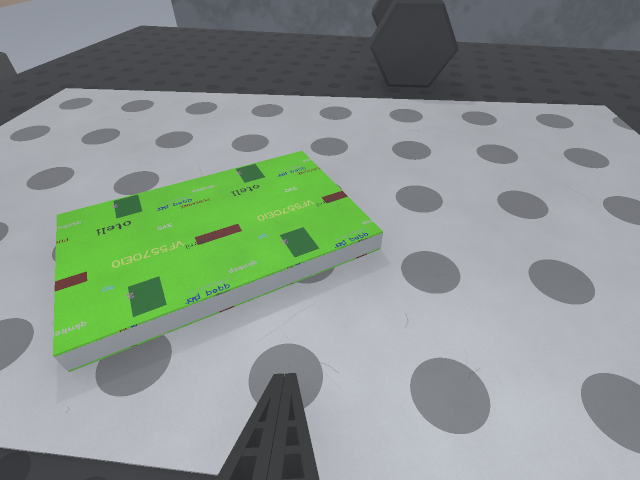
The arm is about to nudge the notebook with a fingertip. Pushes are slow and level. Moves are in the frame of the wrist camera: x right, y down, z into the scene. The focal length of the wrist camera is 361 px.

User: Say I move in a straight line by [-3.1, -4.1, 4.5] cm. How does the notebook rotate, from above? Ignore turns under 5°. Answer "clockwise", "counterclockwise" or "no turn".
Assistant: no turn

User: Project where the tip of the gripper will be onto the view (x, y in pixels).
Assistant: [226, 257]

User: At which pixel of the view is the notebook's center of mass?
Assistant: [216, 231]
